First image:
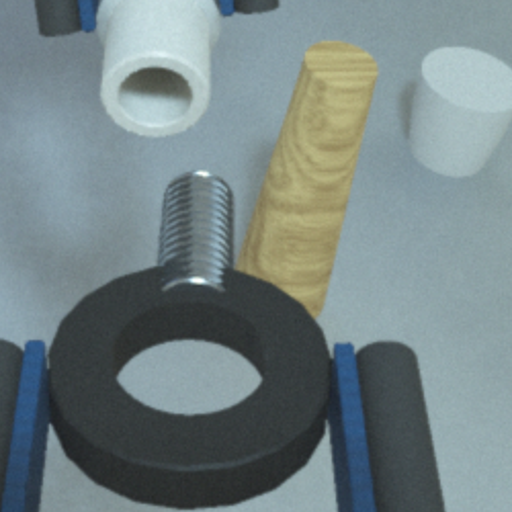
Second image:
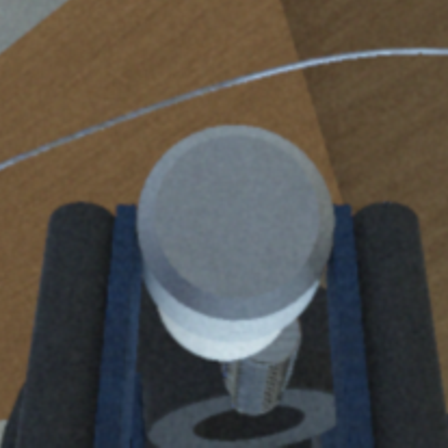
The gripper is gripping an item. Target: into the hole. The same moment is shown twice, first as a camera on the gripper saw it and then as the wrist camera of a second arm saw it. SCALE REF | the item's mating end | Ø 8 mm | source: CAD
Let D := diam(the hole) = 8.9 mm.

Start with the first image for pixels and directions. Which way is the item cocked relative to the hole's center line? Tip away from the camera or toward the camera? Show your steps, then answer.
If it were straight, the item would be seen about 44° from end-on
It's seen about 37° from end-on
Its rear end leans 44 - 37 = 7° toward the camera, so its tip points away from the camera
Answer: away

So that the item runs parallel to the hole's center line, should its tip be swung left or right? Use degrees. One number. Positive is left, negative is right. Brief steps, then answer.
Tip at [198, 198]
30 mm back along its center line: [187, 406]
If it were straight, that would be at [199, 435]
The difference has a component of 12.4 px left
At about 11.34 px/mm, that's 12.4 / 11.34 = 1.1 mm
Its rear end leans asin(1.1 / 30) = 2° that way, so its tip points right
Answer: +2

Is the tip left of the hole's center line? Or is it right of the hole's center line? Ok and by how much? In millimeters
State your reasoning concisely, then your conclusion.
Tip at [198, 198], hole at [155, 97]
Gap along the axis ≈ 17.6 mm
Pushed straight in, it lands at [198, 96]
Its miss has a component of 43.1 px right
Scale that way ≈ 8.3 px/mm
Offset = 43.1 / 8.3 = 5.2 mm
Answer: right, 5.2 mm

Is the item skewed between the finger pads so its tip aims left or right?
right
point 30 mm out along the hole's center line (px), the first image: [147, 286]
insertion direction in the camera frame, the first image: [0.01, -0.57, 0.82]
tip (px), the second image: [265, 328]
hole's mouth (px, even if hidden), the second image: [224, 289]
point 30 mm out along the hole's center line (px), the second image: [213, 355]
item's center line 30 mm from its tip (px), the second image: [244, 412]
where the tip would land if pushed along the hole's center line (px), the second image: [277, 286]

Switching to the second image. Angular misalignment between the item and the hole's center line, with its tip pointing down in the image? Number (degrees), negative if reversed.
-7
